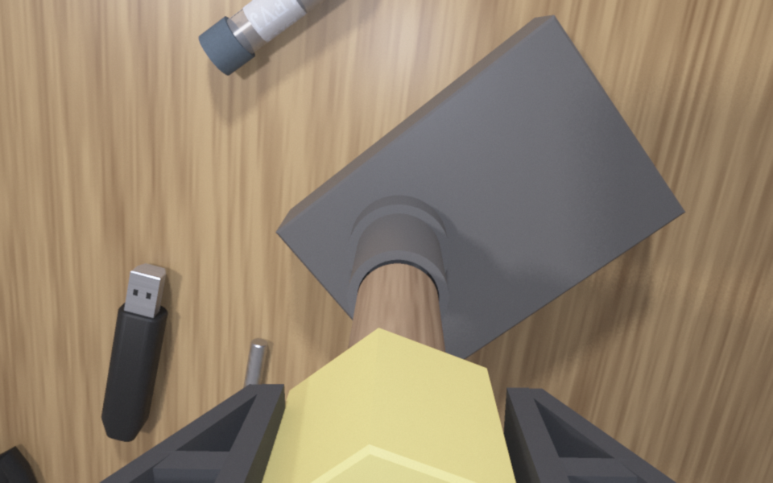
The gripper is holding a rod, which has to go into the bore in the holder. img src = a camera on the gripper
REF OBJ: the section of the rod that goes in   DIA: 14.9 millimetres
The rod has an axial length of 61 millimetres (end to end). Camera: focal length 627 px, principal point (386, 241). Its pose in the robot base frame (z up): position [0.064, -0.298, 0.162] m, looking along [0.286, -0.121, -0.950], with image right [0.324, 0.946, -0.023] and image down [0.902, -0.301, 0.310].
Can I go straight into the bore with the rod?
Yes. It's lined up and straight, so guide it straight in.

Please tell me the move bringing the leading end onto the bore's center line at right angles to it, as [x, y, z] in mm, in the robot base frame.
[0.1, 0.1, 0.0]

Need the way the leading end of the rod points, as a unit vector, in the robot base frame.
[0.00, 0.00, -1.00]

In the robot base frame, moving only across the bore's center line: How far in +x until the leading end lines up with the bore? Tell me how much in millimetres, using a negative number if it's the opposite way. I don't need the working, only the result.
0

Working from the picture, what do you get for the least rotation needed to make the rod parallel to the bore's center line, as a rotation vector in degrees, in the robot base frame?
[0, 0, 0]

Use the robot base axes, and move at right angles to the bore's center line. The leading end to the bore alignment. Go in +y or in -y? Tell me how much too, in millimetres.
0 mm
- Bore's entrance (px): (398, 298)
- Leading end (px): (397, 301)
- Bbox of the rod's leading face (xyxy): [356, 263, 438, 338]
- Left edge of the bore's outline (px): (357, 297)
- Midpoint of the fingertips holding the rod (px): (394, 437)
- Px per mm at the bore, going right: 5.4
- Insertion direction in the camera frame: [0.02, -0.31, 0.95]
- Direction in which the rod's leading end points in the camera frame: [0.02, -0.31, 0.95]
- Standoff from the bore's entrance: 2 mm
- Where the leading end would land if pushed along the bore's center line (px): (397, 298)
